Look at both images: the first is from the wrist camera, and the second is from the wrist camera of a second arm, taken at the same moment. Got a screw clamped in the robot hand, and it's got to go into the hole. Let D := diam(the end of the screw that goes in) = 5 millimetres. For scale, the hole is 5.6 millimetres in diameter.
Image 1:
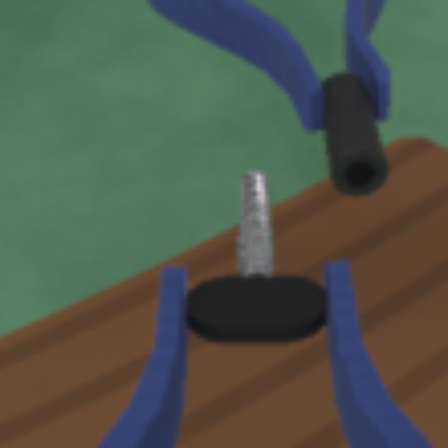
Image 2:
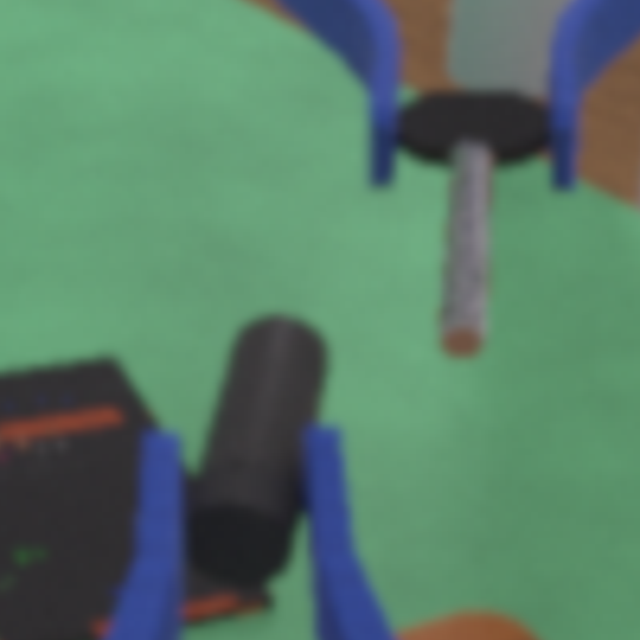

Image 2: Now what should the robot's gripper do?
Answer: Tilt the screw's back end 6.8° away from the camera, pivoting on its tip. Move the screw 0.018 m left and 0.003 m away from the camera. Then slide it straight in.
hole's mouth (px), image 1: [359, 174]
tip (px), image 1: [254, 182]
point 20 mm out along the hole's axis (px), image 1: [373, 242]
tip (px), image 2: [461, 343]
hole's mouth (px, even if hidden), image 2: [281, 353]
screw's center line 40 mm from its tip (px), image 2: [473, 124]
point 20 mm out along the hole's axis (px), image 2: [304, 250]
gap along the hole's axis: 0.002 m
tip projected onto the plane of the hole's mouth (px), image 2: [461, 354]
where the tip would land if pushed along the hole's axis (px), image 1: [254, 176]

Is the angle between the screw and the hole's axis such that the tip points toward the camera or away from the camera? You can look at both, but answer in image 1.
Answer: away

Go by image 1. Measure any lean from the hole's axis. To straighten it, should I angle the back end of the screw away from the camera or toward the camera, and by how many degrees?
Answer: Away from the camera, 6.8 degrees
